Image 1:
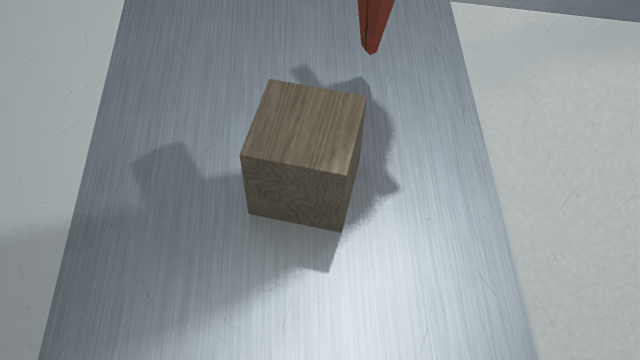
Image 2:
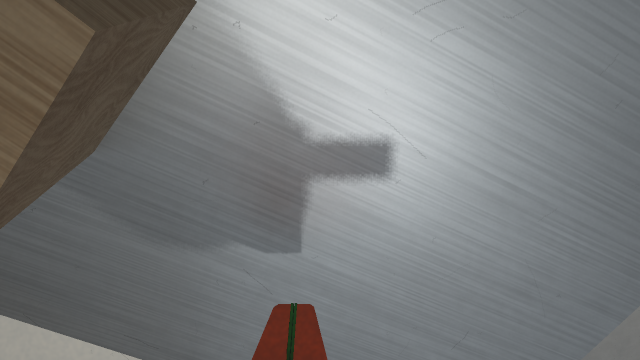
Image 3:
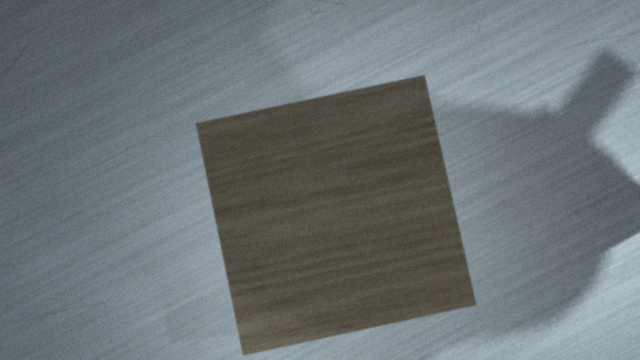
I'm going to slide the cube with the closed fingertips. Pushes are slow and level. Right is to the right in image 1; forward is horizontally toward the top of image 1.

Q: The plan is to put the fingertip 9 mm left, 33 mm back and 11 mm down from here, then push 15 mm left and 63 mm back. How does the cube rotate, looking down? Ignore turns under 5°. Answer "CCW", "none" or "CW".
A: CW
